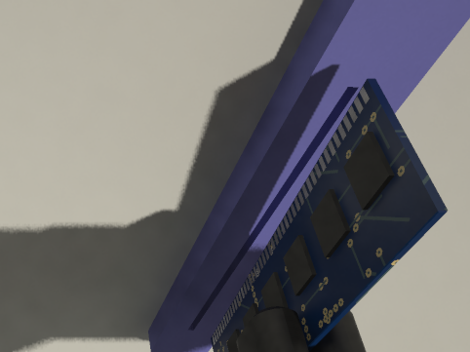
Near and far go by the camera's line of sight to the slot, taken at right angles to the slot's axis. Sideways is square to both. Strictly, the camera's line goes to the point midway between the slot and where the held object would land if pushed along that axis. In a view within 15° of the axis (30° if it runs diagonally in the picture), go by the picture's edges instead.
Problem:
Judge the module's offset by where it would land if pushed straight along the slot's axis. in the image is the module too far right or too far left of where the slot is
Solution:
too far right
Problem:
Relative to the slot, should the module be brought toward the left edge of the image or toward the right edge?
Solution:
It should be brought toward the left edge.
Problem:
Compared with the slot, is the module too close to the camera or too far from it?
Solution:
Too close
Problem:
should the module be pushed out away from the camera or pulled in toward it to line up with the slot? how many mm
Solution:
pushed out away from the camera, 6 mm
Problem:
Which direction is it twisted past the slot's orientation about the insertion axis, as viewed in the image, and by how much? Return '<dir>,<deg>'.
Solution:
counterclockwise,4
